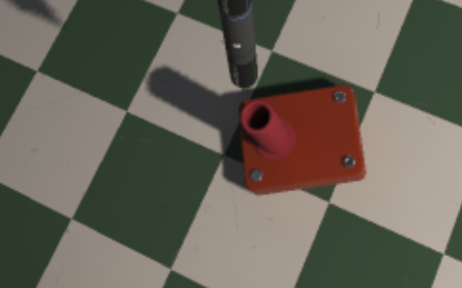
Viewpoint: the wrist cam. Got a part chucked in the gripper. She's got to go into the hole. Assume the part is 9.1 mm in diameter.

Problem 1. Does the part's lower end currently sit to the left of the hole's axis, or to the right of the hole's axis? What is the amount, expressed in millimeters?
right, 5 mm

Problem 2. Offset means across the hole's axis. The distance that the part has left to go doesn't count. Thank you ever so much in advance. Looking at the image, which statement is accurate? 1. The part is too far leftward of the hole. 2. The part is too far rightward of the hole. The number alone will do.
2

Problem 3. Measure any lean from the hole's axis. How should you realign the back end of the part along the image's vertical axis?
Tilt it down

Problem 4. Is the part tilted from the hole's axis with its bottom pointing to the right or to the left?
left

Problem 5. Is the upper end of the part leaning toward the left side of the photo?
No
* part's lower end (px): [246, 90]
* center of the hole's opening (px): [256, 116]
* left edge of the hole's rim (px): [244, 116]
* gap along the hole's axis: 43 mm
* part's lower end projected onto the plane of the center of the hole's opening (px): [269, 120]
